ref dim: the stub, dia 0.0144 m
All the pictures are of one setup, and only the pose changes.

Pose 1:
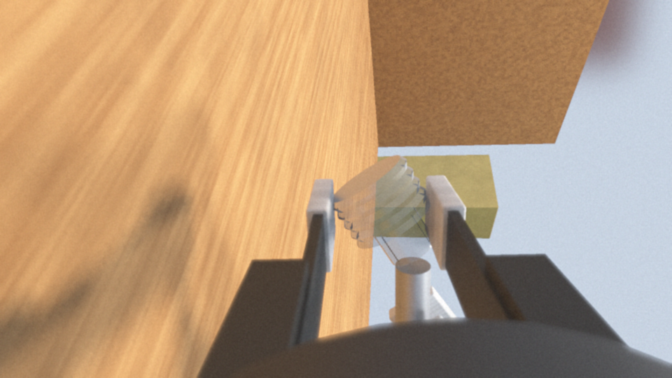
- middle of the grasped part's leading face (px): [412, 250]
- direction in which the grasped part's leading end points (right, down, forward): [0.56, 0.81, 0.18]
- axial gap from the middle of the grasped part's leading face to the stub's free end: 6.7 mm

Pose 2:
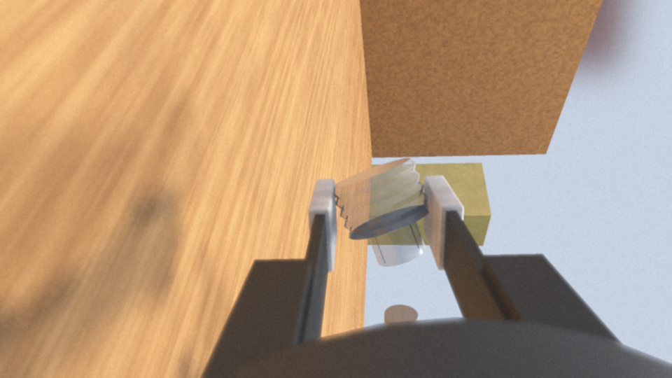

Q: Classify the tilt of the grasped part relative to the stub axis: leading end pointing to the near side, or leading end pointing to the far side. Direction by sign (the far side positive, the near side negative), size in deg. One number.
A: -8.4
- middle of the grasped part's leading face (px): [401, 255]
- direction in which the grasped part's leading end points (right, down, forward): [0.36, 0.93, 0.11]
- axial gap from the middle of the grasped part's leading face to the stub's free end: 30.0 mm

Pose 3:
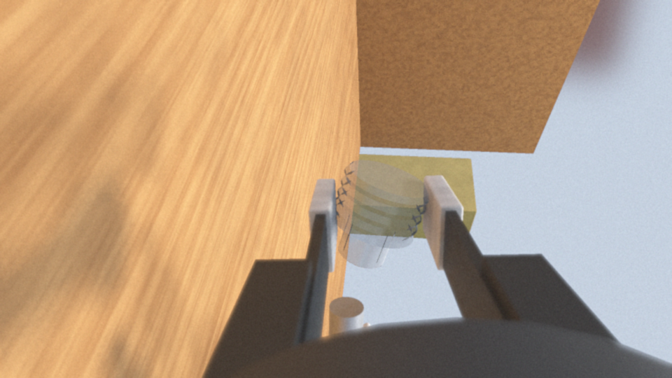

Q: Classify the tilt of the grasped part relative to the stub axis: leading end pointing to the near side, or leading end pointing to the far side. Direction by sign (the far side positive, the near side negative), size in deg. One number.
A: 2.3
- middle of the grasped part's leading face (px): [360, 254]
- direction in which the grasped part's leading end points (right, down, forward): [-0.29, 0.88, 0.38]
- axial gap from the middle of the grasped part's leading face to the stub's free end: 20.8 mm
